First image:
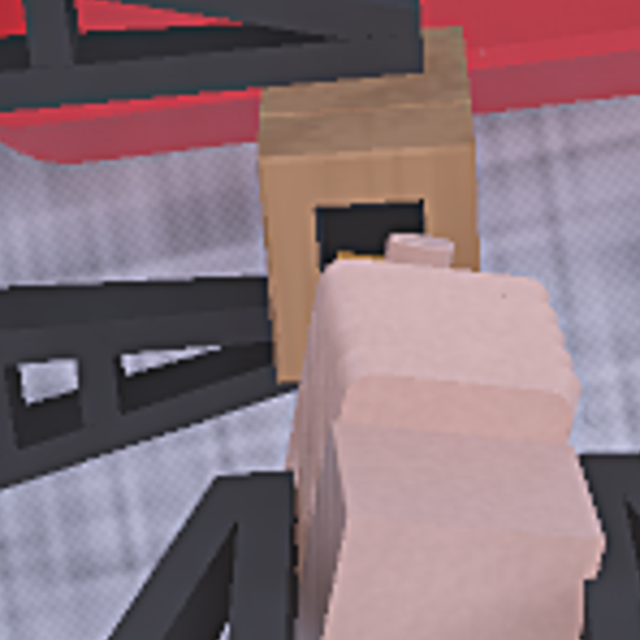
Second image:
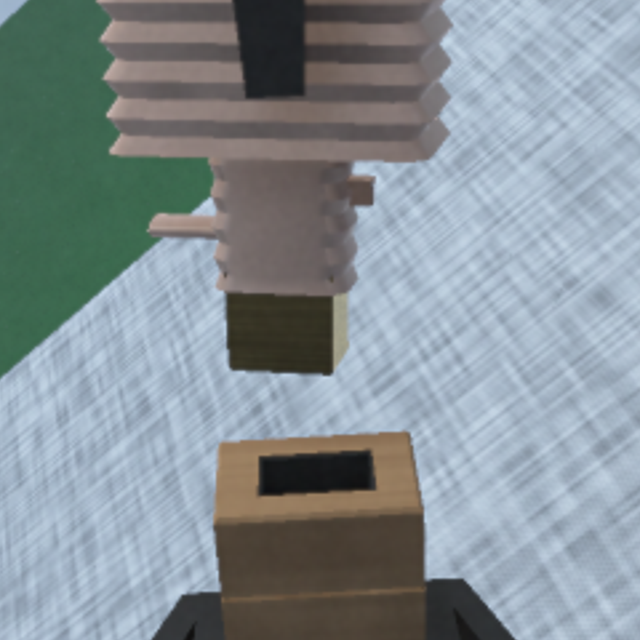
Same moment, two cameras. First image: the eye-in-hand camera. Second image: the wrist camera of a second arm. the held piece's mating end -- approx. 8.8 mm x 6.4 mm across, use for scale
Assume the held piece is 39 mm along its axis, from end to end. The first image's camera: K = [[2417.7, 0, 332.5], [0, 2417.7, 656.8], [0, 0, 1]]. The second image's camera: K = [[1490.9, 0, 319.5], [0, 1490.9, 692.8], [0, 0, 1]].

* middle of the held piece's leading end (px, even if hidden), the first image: x=372, y=313
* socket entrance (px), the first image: x=373, y=269
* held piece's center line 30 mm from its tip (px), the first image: x=427, y=561
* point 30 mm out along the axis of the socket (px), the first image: x=377, y=483
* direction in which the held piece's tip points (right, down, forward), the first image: [-0.09, -0.59, 0.80]
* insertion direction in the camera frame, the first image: [0.00, -0.57, 0.82]
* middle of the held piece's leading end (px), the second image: x=289, y=361
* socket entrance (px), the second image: x=316, y=472
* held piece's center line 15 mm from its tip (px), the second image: x=284, y=174
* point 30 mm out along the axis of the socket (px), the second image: x=296, y=116
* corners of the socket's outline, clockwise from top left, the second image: x=261, y=457, x=368, y=451, x=373, y=488, x=261, y=494
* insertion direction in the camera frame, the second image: [0.05, 0.81, 0.58]
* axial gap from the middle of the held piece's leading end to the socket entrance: 10.4 mm
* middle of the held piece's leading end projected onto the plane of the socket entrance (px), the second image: x=296, y=474
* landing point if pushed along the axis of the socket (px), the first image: x=371, y=247

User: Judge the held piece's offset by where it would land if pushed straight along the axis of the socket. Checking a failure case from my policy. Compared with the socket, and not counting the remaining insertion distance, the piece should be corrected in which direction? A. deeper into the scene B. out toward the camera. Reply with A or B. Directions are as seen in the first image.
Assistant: A

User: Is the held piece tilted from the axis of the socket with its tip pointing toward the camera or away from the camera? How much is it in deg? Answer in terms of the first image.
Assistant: toward, 2°

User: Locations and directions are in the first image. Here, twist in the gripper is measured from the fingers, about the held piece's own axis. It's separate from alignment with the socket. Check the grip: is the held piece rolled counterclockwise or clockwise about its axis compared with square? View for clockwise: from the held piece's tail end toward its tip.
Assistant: clockwise

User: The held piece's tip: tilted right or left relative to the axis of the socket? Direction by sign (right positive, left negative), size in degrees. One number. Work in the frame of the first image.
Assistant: -6

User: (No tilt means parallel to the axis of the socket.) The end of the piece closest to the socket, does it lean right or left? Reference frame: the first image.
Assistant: It leans left.

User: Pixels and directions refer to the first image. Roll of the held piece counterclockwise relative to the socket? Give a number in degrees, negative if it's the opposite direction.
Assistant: -13
